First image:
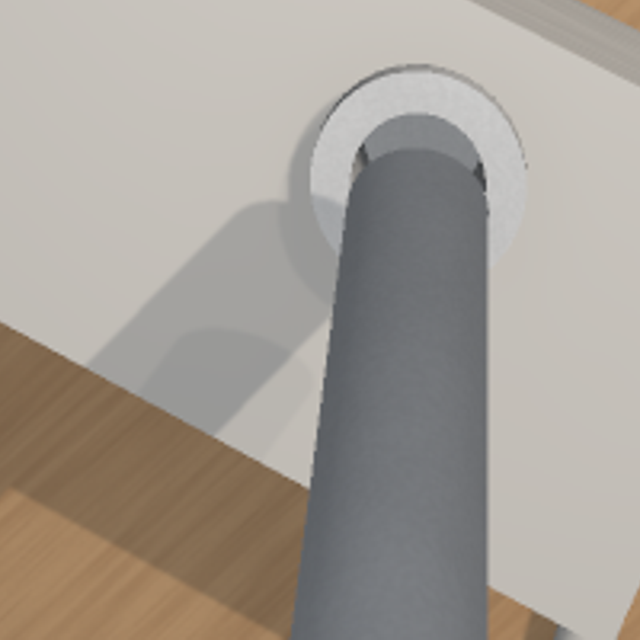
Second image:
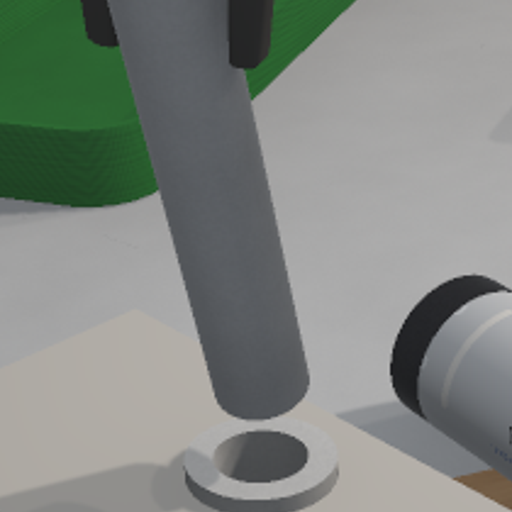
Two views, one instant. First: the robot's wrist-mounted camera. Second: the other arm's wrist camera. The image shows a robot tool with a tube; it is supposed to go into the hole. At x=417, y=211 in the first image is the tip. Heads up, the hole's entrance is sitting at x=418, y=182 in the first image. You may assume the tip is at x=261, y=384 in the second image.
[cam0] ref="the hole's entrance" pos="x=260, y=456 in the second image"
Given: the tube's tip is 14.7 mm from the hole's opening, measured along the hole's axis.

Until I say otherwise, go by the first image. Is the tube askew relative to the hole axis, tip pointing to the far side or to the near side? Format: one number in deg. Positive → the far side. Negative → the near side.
-17
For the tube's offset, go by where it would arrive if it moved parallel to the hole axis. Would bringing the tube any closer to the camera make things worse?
Yes
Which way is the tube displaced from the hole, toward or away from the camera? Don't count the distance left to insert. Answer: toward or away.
toward
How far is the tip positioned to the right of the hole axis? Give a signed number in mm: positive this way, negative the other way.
0
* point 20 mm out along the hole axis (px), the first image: x=412, y=236
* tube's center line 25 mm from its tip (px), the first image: x=407, y=358
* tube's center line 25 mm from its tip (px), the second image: x=237, y=283
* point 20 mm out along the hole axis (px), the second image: x=255, y=361
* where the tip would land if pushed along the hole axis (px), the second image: x=265, y=453
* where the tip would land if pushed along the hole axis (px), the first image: x=421, y=173
